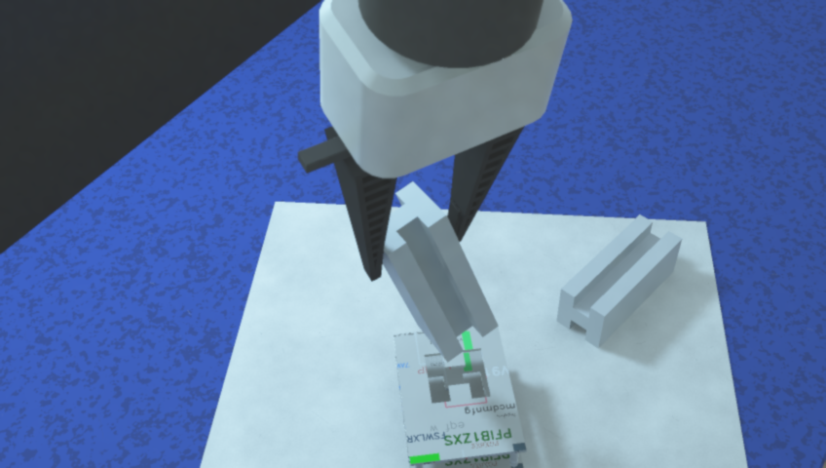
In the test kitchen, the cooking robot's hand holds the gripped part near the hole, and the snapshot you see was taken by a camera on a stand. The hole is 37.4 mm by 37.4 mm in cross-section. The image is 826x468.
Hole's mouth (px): (457, 375)
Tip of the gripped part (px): (457, 325)
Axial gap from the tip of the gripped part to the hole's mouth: 51.0 mm
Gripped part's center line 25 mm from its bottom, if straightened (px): (457, 299)
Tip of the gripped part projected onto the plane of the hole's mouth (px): (457, 375)
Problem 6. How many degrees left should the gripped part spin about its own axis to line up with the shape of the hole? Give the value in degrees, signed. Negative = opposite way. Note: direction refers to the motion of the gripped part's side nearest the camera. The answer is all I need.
23.0
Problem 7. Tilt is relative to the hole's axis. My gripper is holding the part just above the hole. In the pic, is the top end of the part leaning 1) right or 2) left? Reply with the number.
2
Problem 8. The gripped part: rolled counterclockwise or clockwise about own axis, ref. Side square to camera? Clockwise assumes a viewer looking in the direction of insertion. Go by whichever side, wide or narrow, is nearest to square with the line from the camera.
Counterclockwise
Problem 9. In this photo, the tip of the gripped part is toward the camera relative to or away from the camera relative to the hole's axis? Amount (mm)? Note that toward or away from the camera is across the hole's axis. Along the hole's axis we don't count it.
0.0 mm
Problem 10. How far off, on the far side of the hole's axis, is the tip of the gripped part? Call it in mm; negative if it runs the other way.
0.0
